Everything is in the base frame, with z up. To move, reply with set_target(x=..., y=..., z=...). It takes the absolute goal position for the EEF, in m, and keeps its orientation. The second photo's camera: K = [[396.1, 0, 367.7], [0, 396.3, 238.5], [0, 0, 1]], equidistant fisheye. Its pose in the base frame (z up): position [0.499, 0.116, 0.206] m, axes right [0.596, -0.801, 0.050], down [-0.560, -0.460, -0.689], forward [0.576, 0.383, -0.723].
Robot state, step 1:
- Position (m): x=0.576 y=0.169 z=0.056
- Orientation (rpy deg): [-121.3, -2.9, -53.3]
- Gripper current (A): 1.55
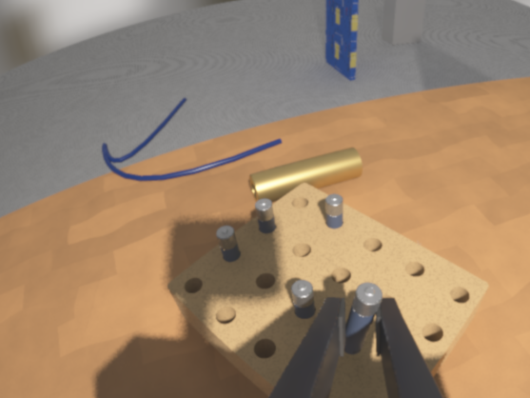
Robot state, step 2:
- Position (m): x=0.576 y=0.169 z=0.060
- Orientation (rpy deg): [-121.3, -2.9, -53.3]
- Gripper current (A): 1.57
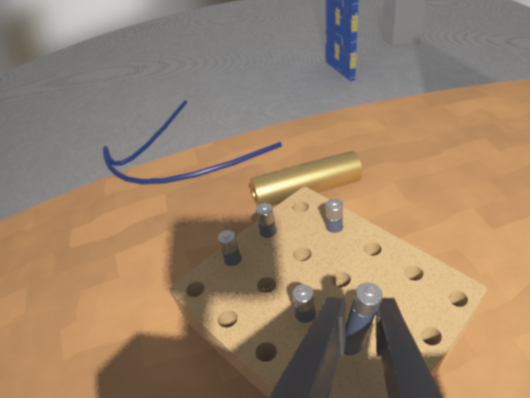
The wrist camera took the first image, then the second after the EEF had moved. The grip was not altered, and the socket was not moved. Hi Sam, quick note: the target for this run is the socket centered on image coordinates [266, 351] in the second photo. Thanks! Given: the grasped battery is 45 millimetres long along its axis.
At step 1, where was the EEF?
x=0.576 y=0.169 z=0.056
